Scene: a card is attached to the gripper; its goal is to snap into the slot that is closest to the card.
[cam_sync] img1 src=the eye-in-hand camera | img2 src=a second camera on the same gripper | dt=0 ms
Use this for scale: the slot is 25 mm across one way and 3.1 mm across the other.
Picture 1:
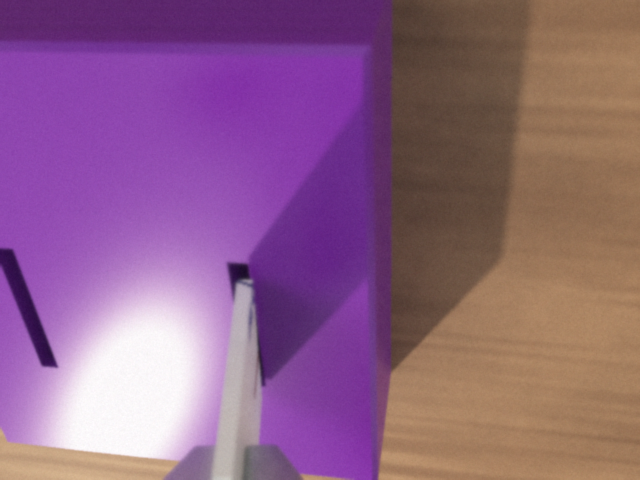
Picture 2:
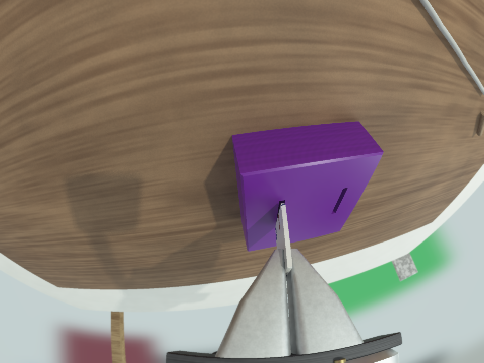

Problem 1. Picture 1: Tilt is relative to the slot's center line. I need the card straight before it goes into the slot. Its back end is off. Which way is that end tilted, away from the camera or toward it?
Toward the camera.

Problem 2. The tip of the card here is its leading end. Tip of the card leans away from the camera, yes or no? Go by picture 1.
Yes

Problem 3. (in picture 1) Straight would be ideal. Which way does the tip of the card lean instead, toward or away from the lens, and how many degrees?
Away from the lens, 3.4°

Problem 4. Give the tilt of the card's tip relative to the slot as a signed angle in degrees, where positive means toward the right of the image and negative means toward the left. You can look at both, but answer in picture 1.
-9.3°

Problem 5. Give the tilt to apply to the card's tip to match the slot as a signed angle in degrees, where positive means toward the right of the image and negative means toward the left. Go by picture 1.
+9.3°

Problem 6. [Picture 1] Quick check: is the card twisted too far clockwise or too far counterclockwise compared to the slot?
clockwise

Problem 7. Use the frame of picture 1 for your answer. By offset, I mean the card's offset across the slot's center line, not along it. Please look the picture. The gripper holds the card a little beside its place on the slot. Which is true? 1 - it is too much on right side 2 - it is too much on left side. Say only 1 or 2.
1

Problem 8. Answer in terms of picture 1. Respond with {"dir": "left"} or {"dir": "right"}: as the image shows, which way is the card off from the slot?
{"dir": "right"}

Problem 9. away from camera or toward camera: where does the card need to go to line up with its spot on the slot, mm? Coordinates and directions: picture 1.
toward camera, 1 mm
